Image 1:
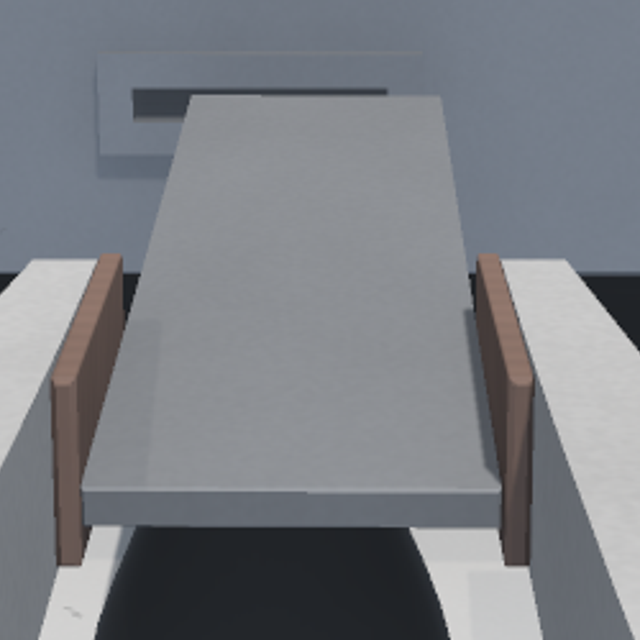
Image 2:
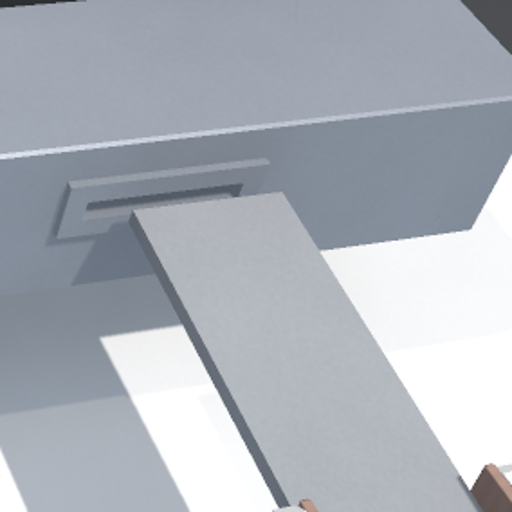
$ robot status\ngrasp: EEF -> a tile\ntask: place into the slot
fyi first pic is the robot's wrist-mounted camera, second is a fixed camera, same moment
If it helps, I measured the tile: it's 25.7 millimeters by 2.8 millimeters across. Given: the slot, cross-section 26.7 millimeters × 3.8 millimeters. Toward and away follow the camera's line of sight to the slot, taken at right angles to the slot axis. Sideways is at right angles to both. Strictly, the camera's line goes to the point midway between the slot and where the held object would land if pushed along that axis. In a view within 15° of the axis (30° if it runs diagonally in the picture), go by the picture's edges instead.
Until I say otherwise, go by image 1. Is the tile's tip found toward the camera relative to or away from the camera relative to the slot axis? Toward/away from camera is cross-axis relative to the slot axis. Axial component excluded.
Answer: toward
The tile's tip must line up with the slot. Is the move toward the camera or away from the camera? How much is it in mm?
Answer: away, 1 mm
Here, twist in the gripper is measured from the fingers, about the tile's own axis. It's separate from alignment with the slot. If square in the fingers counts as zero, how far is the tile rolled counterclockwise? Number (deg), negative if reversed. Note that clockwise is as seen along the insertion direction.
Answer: 0
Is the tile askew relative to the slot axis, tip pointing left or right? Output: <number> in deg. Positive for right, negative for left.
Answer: 0
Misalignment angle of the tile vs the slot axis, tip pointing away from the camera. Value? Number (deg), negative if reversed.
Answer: -3
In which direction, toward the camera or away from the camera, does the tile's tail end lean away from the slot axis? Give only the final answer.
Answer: away
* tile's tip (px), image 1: (316, 107)
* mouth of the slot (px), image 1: (259, 105)
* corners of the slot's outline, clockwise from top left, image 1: (132, 87), (387, 88), (387, 122), (133, 122)
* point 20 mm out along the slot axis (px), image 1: (250, 162)
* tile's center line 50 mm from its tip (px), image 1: (302, 319)
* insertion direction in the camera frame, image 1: [0.00, -0.22, 0.97]
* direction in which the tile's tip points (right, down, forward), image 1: [0.01, -0.28, 0.96]
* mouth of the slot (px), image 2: (163, 201)
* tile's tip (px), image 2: (205, 205)
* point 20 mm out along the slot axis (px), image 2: (223, 299)
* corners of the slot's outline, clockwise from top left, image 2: (88, 202), (243, 183), (236, 200), (82, 220)
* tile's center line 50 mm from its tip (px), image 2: (369, 490)
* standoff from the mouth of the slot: 2 mm
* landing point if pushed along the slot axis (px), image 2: (198, 195)
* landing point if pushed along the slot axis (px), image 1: (316, 101)
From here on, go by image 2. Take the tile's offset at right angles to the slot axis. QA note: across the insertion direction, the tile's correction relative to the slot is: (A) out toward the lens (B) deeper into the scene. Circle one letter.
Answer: A
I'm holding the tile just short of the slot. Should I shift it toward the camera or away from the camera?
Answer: I should shift it toward the camera.
